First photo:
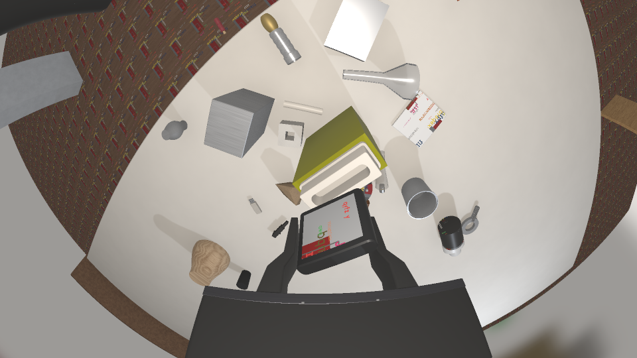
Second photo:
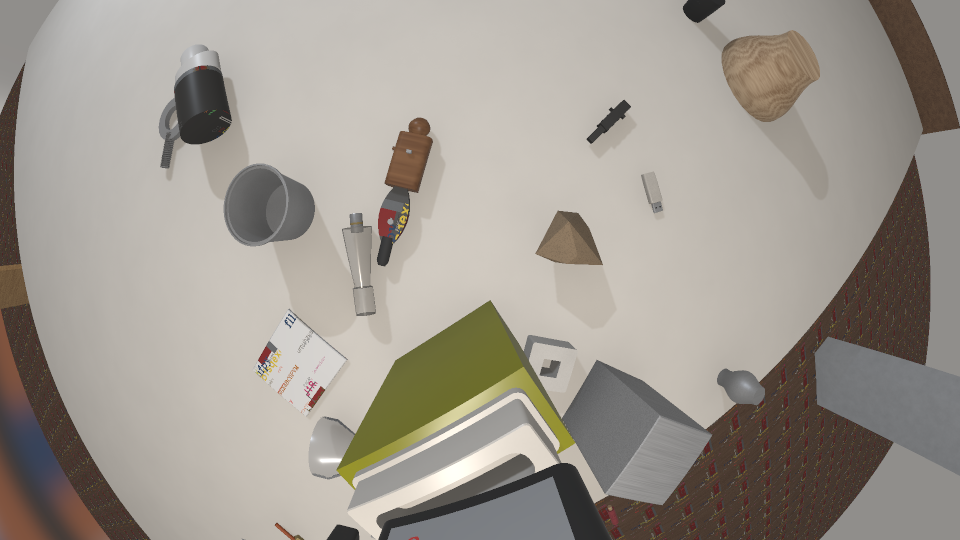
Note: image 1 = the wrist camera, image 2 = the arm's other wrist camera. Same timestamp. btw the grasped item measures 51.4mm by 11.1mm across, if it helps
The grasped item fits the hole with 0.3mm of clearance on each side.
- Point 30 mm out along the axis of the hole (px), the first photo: [341, 209]

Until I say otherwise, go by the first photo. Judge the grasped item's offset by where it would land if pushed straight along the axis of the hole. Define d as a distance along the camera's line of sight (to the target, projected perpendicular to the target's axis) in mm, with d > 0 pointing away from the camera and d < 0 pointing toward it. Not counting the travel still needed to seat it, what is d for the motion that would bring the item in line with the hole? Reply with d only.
-8.8
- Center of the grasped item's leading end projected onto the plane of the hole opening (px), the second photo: [476, 479]
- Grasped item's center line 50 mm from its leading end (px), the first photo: [335, 260]

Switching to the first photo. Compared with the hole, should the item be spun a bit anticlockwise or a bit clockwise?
anticlockwise
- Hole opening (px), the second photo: [451, 501]
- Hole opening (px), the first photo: [339, 186]

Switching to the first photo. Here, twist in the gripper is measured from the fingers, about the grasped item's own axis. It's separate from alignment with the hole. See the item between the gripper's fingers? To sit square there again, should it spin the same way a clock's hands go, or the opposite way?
It should spin the same way as a clock's hands, by 31°.
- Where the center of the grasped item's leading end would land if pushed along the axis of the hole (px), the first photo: [331, 196]

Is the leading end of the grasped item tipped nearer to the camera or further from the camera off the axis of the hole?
Nearer

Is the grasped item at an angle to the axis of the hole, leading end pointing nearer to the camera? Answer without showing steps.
Yes

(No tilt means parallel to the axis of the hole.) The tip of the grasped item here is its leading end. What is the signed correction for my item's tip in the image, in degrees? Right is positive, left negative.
3°

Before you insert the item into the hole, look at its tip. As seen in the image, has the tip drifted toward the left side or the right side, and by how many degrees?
The left side, 3 degrees
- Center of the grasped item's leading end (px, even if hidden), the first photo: [331, 205]
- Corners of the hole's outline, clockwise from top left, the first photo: [308, 198], [364, 162], [372, 173], [318, 207]
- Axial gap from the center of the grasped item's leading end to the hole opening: 12.9 mm
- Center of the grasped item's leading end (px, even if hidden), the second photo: [478, 511]
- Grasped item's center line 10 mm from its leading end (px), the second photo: [478, 537]

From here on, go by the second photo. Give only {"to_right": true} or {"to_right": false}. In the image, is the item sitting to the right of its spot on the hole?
{"to_right": true}
